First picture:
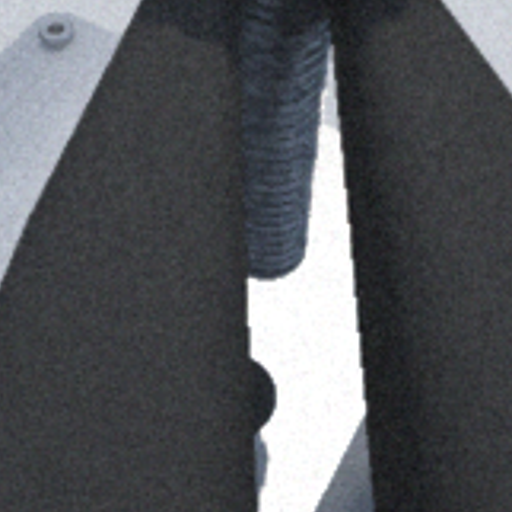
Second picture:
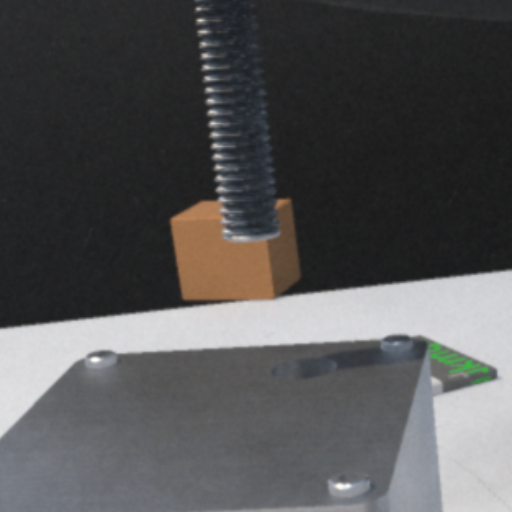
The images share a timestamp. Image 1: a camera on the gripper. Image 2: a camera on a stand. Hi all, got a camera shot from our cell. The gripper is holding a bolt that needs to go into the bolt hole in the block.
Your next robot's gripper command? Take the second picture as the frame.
Shift the bolt 5.9 mm right and 1.7 mm closer to the camera. Then guide it straight in.
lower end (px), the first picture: (264, 245)
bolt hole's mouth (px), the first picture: (231, 394)
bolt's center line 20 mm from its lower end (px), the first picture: (271, 130)
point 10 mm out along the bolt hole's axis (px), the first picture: (232, 350)
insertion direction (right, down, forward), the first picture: [0.01, 0.75, 0.66]
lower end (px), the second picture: (251, 235)
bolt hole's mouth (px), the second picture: (304, 368)
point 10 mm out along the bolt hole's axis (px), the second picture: (297, 312)
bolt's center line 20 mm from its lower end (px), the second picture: (237, 112)
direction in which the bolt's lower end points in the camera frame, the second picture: [0.05, 0.92, 0.38]
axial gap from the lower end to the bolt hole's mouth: 23.3 mm
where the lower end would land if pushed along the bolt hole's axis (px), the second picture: (269, 369)
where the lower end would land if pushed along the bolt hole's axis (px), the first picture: (258, 356)
